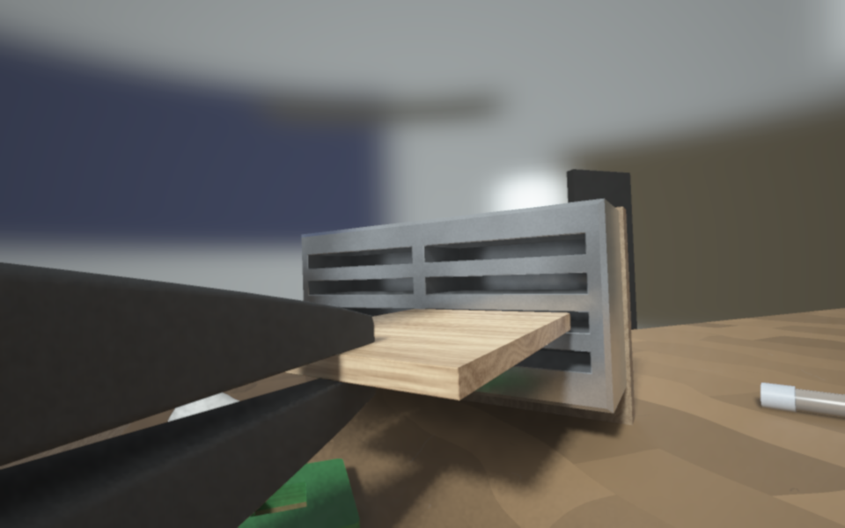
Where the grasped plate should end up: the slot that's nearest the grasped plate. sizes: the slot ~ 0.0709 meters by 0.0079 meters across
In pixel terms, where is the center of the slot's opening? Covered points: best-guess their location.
[498, 319]
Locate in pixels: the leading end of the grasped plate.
[483, 318]
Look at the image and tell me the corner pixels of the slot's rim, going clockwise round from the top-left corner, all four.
[425, 309], [588, 312], [589, 333], [426, 326]
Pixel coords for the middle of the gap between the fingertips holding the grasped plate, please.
[370, 353]
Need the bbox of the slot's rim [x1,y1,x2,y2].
[425, 309, 589, 333]
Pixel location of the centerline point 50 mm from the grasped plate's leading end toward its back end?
[419, 337]
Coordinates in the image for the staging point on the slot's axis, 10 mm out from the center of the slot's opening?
[488, 322]
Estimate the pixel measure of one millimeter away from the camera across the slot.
2.2
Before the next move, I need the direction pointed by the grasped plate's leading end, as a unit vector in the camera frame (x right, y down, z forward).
[0.54, -0.02, 0.84]
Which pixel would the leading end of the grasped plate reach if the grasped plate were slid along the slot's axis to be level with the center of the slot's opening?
[487, 317]
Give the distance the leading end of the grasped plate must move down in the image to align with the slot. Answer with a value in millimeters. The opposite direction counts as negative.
2.3
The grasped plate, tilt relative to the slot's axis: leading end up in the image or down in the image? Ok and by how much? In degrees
up, 1°
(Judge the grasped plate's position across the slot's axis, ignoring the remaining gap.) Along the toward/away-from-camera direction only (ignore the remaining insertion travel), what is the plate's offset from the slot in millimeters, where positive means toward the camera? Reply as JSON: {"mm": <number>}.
{"mm": -4.5}
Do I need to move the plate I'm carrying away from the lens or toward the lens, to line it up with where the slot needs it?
I need to move it toward the lens.
